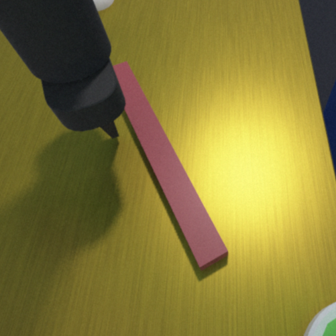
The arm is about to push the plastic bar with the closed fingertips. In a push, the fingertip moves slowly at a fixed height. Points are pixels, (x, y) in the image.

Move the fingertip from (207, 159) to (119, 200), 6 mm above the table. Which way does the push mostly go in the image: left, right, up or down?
left

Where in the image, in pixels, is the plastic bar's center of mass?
(157, 147)

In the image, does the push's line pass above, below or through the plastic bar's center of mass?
Below it

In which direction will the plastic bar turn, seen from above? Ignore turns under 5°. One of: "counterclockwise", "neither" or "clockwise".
clockwise
